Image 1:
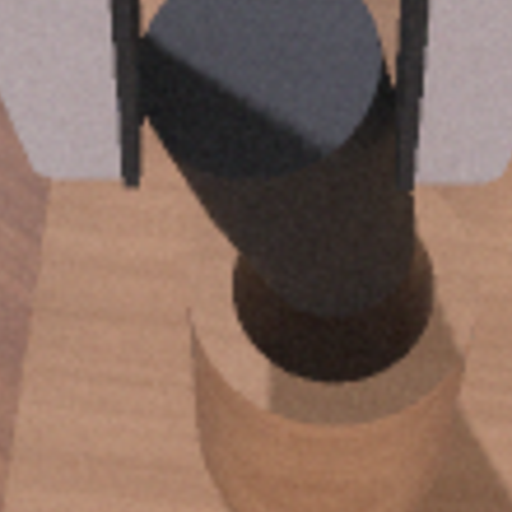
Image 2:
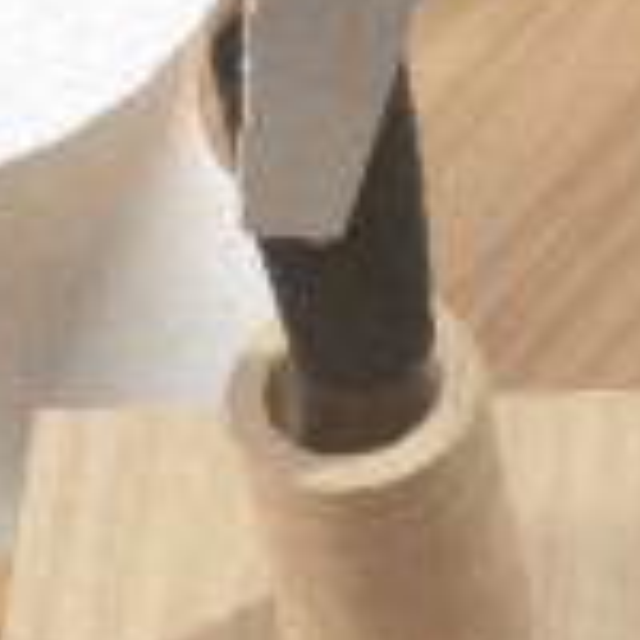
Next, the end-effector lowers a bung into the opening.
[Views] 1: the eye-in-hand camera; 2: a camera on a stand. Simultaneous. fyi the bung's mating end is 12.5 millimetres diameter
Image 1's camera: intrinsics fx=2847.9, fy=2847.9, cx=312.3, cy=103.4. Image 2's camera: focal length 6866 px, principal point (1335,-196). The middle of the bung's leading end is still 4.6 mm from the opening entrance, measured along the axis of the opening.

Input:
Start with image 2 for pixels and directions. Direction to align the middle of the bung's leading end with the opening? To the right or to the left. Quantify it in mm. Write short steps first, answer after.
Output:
Tip at (364,343), opening at (353,386)
Gap along the axis ≈ 4.6 mm
Pushed straight in, it lands at (373,384)
Its miss has a component of 19.8 px to the right
Scale that way ≈ 14.26 px/mm
Offset = 19.8 / 14.26 = 1.4 mm
Answer: left, 1.4 mm

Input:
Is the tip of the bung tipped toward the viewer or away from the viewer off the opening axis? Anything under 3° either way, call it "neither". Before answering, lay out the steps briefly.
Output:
If it were straight, the bung would be seen about 40° from end-on
It's seen about 50° from end-on
Its back end leans 50 - 40 = 10° away from the viewer, so its tip points toward the viewer
Answer: toward
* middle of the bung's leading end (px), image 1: (336,239)
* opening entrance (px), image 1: (333,285)
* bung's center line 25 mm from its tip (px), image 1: (264,78)
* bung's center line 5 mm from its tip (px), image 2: (353,289)
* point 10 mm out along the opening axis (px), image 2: (332,297)
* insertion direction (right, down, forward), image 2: [0.05, 0.69, 0.73]
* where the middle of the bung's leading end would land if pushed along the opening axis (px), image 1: (334,264)
